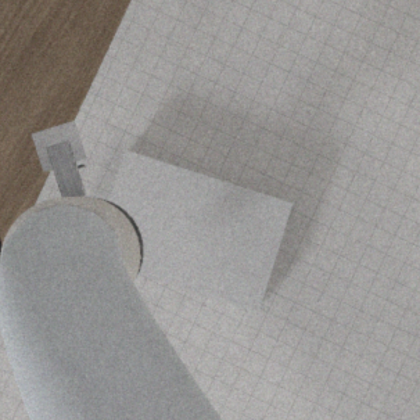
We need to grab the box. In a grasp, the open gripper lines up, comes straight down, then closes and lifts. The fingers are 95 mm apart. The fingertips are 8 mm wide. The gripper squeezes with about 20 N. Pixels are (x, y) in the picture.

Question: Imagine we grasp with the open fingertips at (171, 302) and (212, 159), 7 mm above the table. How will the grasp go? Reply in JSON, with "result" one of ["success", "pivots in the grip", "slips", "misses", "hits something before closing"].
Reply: {"result": "success"}
